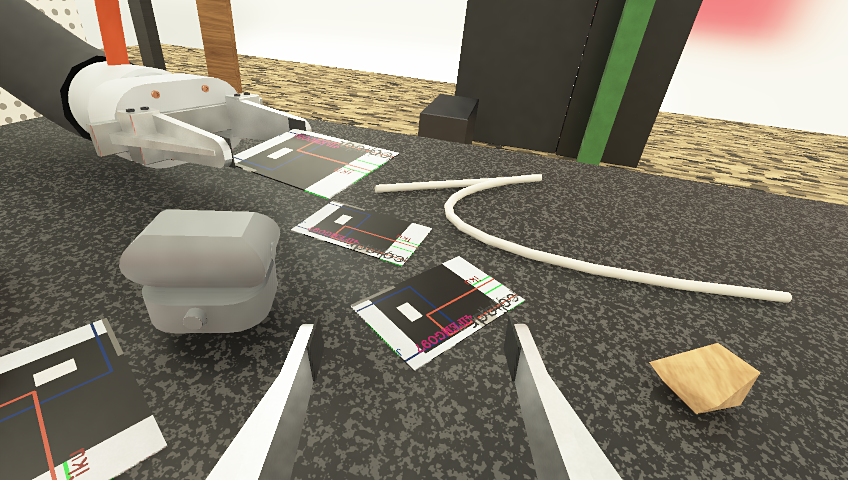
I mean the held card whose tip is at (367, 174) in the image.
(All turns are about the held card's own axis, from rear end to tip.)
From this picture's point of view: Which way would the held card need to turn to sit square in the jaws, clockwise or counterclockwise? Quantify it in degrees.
9.2° clockwise
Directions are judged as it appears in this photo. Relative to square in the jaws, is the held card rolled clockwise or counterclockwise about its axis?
Counterclockwise
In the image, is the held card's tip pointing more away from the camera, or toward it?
Toward
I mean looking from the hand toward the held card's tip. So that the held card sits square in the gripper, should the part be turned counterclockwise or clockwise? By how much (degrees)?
9.2° counterclockwise
